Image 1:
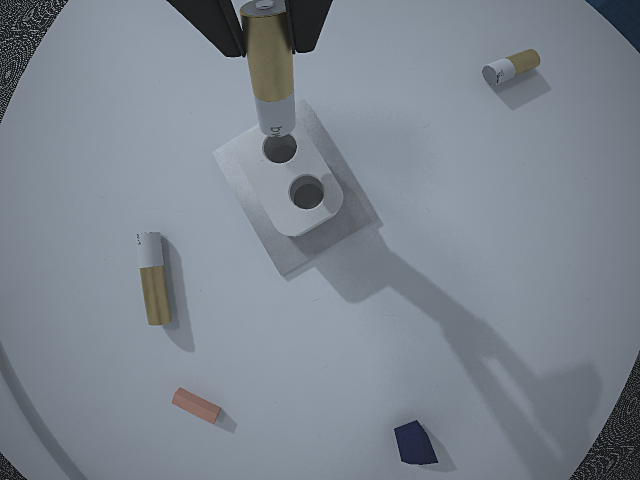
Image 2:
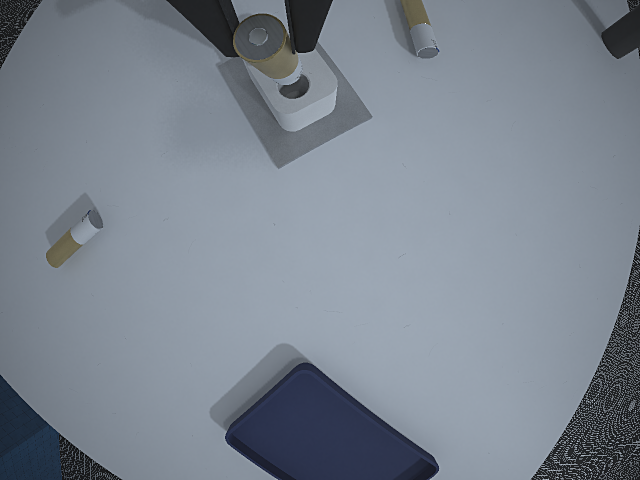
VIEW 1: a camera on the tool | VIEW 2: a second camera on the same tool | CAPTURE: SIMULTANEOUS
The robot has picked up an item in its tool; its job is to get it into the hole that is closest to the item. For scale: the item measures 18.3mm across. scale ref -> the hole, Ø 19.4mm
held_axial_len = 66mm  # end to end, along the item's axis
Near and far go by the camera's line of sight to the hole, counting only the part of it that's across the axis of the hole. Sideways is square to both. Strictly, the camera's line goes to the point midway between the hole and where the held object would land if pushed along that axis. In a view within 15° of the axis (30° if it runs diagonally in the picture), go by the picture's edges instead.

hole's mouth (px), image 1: (280,146)
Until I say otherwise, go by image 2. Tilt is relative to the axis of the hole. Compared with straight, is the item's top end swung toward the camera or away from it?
The top end is swung toward the camera.
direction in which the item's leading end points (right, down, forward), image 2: [0.03, -0.37, 0.93]
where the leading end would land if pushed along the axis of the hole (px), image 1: (283,140)
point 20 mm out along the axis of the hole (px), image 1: (275,135)
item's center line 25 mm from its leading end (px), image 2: (278,59)
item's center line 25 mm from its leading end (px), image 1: (273,86)
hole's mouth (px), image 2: (293,84)
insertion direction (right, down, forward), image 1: [0.00, 0.00, 1.00]
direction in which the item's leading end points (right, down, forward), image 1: [-0.03, 0.37, 0.93]
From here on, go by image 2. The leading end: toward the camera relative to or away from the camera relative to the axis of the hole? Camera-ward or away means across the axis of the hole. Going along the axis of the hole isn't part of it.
toward
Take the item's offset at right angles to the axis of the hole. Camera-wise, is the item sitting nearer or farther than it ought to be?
nearer
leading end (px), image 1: (277,124)
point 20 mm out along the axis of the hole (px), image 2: (290,67)
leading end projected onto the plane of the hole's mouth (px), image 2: (290,90)
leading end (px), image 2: (285,69)
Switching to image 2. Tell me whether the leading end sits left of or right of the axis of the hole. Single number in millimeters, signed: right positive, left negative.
-3
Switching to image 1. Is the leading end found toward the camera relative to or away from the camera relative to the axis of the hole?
away
